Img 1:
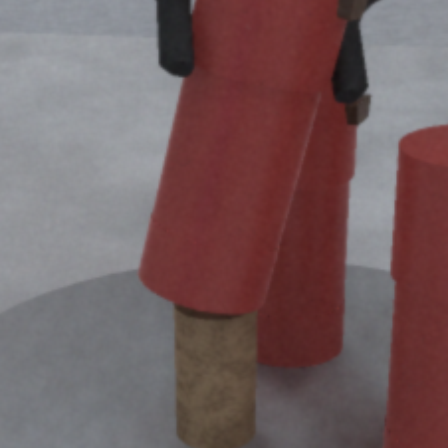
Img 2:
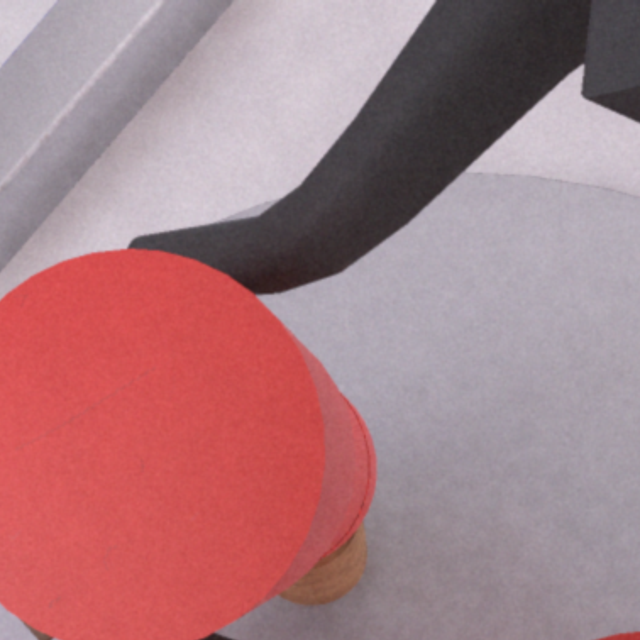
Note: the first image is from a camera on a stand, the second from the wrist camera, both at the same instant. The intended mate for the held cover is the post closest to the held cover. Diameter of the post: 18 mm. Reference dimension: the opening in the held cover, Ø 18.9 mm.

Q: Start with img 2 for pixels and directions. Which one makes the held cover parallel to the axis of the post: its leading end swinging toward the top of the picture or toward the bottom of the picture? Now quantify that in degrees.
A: Down, 13.3 deg
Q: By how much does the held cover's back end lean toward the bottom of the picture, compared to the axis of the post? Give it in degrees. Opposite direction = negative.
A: 13.3
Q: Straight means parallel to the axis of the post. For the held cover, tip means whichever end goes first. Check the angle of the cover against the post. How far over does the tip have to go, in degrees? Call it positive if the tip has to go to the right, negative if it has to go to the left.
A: -4.0°
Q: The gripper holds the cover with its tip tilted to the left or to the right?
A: The tip is tilted to the right.
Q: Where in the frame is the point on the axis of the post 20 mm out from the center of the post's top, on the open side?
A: (275, 470)
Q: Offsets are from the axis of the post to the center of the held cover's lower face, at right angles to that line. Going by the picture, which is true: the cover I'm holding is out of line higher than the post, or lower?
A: higher
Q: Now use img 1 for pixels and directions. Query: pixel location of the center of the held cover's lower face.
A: (200, 287)
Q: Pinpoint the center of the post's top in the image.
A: (215, 302)
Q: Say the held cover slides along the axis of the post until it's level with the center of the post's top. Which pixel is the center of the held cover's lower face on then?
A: (201, 310)
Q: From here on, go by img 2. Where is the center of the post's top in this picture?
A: (291, 507)
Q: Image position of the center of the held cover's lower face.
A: (268, 467)
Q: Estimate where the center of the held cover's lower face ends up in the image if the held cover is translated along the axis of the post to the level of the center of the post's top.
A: (272, 477)
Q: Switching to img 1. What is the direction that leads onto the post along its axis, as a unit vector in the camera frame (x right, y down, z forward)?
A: [0.06, 0.90, 0.43]
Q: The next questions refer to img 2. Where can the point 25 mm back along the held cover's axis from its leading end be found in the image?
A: (233, 463)
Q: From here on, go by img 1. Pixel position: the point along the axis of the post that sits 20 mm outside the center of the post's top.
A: (214, 215)
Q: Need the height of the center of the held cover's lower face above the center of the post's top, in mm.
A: 5.3 mm
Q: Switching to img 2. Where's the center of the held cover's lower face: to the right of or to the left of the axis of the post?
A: Left
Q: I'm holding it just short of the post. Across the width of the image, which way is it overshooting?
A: To the left.
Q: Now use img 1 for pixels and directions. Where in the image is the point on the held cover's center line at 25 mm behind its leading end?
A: (229, 174)
